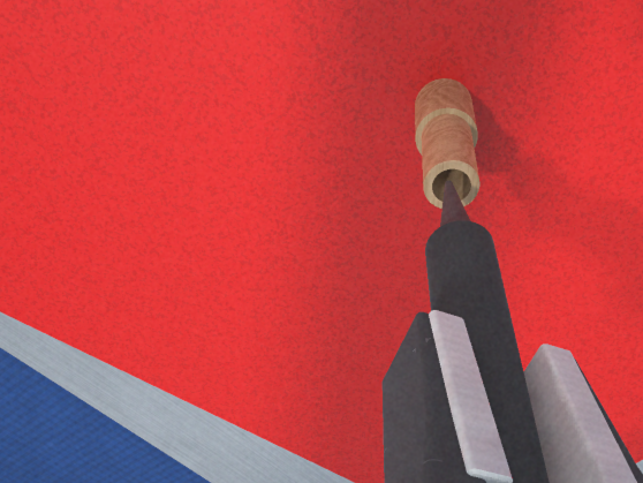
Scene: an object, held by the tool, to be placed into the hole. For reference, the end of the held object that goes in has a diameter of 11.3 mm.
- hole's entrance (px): [451, 186]
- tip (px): [448, 183]
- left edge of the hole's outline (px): [432, 188]
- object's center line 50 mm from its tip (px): [466, 293]
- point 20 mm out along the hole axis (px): [455, 222]
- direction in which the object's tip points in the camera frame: [-0.01, -0.67, 0.74]
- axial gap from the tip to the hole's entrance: 4.0 mm
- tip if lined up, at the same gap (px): [452, 193]
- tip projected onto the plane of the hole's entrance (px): [448, 177]

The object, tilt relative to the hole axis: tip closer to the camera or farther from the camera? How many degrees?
closer, 1°

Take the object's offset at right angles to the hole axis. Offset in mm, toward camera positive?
3.4 mm

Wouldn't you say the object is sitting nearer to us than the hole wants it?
Yes

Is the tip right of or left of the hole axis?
left
